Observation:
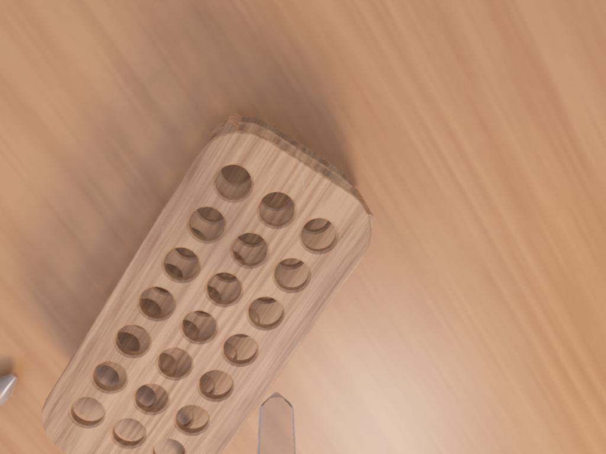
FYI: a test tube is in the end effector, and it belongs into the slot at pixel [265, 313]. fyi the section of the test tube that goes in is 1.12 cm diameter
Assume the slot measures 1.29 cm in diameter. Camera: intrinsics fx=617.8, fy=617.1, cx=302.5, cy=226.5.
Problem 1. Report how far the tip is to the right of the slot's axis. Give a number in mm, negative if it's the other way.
4

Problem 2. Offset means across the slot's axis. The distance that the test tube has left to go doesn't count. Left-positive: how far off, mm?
-4 mm

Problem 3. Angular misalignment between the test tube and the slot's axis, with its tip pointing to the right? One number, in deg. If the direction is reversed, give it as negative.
0

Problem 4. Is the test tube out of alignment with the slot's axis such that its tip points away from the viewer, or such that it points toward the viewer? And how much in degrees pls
away, 1°

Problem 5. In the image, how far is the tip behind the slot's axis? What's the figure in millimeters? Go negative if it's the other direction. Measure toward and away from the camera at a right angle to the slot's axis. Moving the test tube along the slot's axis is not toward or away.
15

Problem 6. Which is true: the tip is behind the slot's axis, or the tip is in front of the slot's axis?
behind
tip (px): [276, 395]
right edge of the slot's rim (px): [282, 313]
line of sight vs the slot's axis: 25°
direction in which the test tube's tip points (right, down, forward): [-0.04, -0.27, 0.96]
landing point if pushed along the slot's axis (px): [275, 349]
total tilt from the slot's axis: 1°
